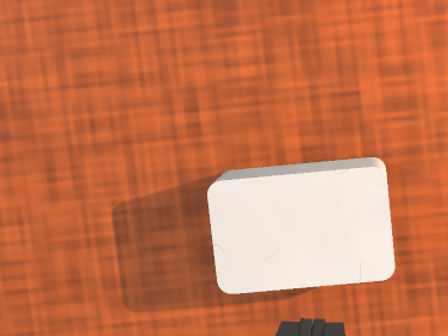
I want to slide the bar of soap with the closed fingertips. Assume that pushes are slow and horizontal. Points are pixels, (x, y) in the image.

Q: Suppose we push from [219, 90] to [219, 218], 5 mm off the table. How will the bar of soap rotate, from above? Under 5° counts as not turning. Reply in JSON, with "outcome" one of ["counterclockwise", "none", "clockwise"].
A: {"outcome": "counterclockwise"}
